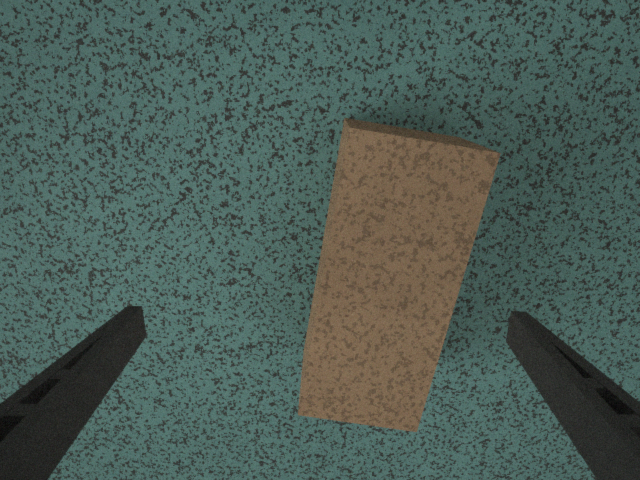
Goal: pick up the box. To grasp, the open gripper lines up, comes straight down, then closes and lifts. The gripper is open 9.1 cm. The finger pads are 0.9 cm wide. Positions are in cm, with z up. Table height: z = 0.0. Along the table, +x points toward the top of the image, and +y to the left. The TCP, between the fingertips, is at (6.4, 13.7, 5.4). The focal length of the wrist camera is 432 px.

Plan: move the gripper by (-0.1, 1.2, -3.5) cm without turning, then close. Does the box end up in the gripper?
No.

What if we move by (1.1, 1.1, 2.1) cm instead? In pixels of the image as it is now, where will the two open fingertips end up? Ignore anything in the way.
(38, 326) and (499, 333)

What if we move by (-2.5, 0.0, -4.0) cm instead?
(198, 325) and (453, 329)
